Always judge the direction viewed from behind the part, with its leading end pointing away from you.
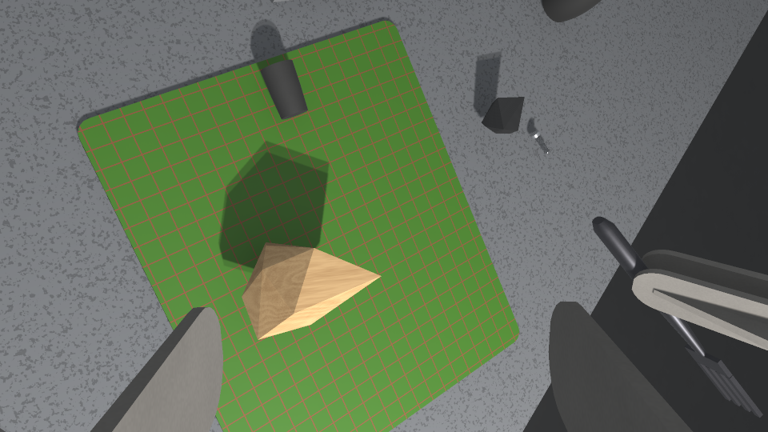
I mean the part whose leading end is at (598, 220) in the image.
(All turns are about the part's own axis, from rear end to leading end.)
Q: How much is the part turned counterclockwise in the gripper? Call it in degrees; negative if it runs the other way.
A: 27
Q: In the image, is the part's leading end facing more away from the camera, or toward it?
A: toward
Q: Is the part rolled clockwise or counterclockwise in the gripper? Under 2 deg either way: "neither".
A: counterclockwise
